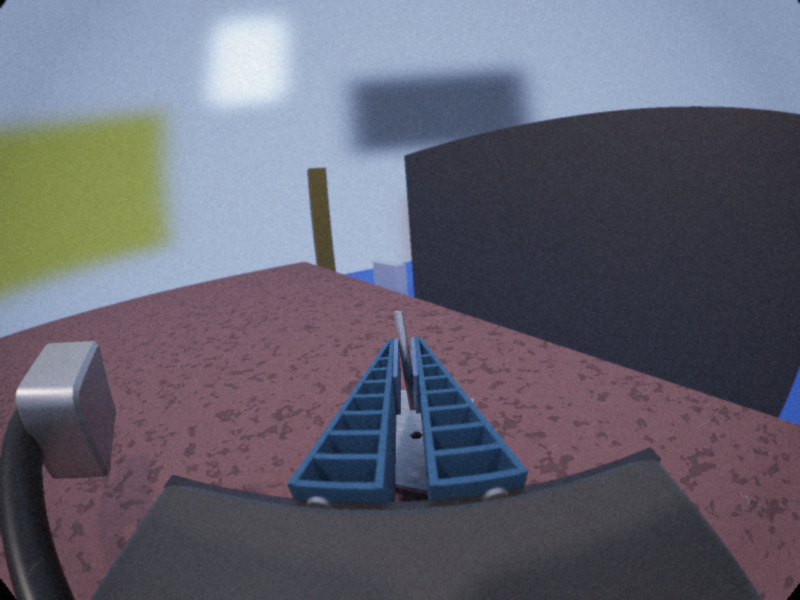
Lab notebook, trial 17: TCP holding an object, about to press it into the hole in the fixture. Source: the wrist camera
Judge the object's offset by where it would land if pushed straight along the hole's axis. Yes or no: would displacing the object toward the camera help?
Yes

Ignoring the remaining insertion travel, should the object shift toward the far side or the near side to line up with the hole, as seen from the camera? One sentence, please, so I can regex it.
It should shift toward the near side.

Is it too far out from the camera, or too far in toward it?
Too far out from the camera, 6.7 mm.

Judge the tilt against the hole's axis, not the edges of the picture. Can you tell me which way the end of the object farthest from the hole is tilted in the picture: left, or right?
Left

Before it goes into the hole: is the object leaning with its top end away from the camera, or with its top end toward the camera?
away
